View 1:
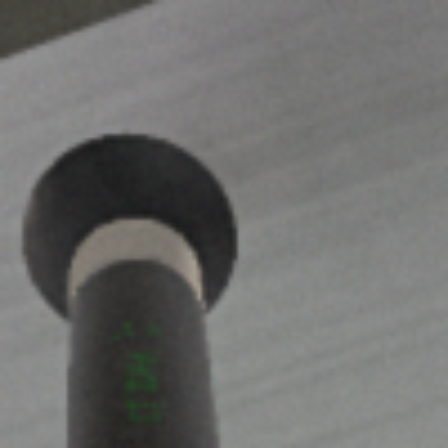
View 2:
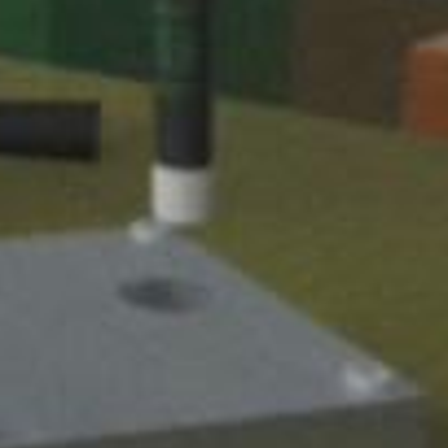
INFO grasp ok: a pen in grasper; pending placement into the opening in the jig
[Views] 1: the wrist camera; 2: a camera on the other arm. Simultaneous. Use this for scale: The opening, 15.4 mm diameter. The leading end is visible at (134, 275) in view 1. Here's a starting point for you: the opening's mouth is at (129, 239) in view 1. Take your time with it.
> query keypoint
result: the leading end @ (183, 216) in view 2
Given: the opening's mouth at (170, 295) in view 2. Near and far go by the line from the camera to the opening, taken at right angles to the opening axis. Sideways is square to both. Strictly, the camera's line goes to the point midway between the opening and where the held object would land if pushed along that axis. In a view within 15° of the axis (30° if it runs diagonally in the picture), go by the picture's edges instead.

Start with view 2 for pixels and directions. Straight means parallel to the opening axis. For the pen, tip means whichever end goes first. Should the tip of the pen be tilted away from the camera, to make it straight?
No

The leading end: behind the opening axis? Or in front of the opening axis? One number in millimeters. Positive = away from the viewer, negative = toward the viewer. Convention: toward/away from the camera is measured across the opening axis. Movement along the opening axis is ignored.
-1.7

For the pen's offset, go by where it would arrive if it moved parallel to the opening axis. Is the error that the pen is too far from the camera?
No

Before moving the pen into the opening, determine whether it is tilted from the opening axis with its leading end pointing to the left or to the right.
Right

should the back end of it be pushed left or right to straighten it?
right
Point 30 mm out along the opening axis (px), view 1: (71, 368)
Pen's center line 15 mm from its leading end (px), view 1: (138, 357)
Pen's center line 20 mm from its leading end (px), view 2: (184, 90)
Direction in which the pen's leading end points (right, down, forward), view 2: [0.02, 0.92, 0.40]
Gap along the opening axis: 12.9 mm
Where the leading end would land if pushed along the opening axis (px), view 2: (178, 299)
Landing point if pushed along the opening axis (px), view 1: (154, 225)

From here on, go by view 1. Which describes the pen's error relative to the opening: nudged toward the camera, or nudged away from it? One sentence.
It's nudged toward the camera.
